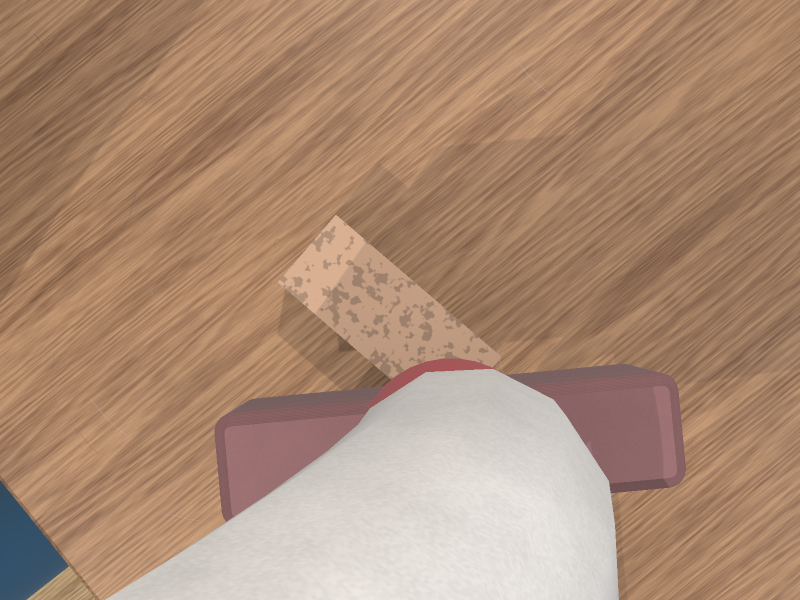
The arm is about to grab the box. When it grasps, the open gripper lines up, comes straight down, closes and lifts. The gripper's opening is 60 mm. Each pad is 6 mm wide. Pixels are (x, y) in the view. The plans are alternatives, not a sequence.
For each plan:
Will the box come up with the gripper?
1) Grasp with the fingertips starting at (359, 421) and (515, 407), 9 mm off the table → No.
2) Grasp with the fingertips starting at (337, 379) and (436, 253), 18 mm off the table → Yes.
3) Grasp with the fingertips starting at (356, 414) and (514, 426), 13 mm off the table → No.
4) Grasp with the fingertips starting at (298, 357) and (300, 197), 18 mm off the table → No.
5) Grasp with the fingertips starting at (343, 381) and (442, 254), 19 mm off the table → Yes.
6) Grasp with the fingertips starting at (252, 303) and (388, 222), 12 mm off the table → Yes.
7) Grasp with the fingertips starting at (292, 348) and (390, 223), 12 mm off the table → Yes.
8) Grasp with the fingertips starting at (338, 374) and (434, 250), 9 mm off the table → Yes.
